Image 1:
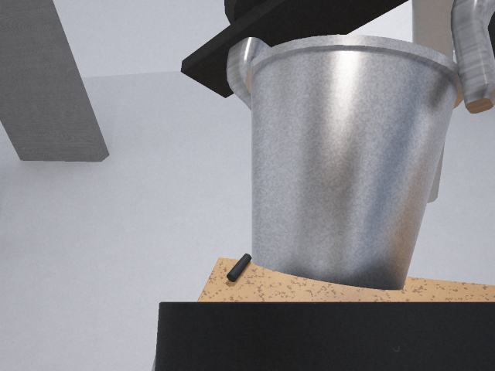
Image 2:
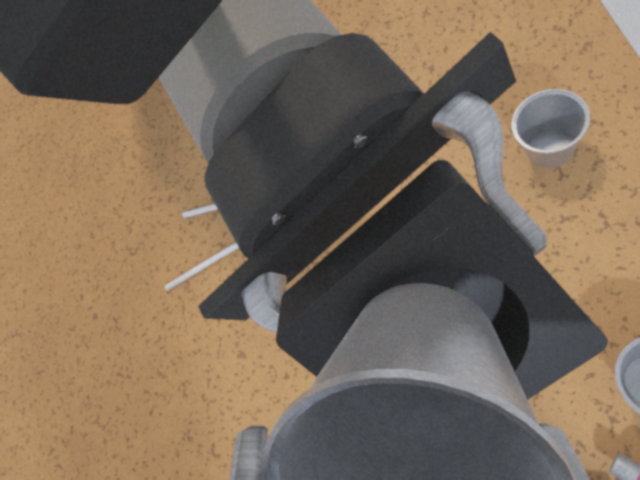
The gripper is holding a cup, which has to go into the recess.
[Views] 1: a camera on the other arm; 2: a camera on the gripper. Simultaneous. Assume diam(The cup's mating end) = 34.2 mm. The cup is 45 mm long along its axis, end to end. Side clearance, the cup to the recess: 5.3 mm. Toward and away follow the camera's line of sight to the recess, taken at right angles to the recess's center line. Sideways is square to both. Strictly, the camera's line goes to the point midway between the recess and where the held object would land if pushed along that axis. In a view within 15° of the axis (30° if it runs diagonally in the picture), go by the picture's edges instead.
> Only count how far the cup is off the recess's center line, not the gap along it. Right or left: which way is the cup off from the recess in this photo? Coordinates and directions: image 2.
It's off to the left.

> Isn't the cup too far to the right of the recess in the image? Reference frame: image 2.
No

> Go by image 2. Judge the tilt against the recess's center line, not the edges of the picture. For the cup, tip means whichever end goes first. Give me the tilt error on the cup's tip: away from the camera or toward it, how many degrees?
Away from the camera, 7°

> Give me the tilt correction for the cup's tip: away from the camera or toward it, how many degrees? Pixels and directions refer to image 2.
Toward the camera, 7°

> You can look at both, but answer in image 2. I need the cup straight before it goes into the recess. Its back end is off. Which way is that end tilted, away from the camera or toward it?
Toward the camera.

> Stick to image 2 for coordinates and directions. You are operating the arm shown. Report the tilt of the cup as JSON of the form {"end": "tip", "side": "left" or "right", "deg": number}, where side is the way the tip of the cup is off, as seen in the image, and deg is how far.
{"end": "tip", "side": "right", "deg": 12}

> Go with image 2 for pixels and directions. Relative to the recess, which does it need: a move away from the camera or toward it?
away

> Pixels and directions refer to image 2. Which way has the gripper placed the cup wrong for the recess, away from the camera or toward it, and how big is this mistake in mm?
Toward the camera, 6 mm.

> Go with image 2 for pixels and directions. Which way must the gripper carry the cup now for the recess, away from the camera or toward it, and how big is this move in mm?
Away from the camera, 6 mm.
